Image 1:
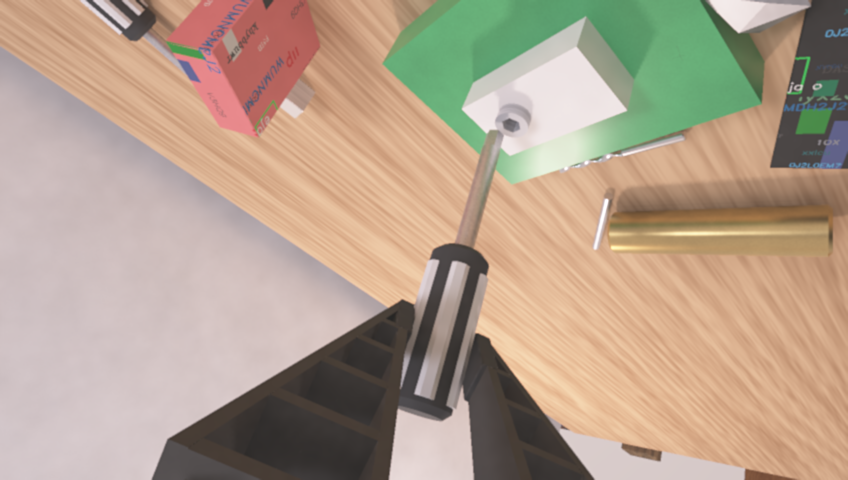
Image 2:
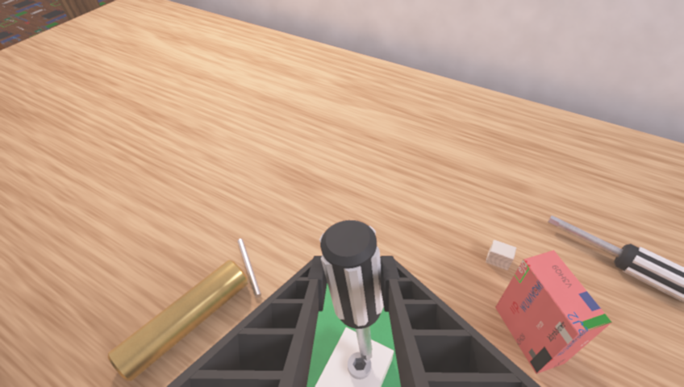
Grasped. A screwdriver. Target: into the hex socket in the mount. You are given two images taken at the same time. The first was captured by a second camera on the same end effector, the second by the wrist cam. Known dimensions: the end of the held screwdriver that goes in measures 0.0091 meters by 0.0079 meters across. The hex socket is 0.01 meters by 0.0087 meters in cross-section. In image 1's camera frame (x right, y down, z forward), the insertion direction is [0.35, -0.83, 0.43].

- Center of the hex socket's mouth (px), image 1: [511, 125]
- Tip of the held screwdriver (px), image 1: [495, 134]
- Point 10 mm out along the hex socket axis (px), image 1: [505, 140]
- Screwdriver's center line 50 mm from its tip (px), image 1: [471, 219]
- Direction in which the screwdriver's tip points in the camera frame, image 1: [0.28, -0.87, 0.41]
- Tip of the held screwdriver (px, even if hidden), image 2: [366, 354]
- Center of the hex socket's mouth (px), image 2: [359, 364]
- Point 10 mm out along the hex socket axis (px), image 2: [359, 359]
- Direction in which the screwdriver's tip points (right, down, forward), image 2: [0.11, 0.68, 0.72]
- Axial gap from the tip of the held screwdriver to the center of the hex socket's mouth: 5.1 mm
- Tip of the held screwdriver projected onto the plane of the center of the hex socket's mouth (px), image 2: [366, 357]
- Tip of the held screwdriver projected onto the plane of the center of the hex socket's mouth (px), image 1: [498, 126]

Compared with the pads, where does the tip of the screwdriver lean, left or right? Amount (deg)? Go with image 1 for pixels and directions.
Left, 4.9 degrees

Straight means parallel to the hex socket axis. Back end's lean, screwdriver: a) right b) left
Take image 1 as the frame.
a

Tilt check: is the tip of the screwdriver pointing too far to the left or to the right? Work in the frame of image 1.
left

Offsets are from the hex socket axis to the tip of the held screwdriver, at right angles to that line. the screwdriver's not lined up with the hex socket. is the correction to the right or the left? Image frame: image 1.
to the right

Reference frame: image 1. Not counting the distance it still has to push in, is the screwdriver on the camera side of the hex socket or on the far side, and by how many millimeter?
On the far side, 4.0 mm.

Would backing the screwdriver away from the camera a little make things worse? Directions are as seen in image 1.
Yes

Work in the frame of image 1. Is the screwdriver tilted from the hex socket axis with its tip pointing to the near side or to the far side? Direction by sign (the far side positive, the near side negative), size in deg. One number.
-1.9

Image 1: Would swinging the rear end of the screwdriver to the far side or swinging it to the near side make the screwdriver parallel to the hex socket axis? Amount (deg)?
Near side, 1.9 degrees
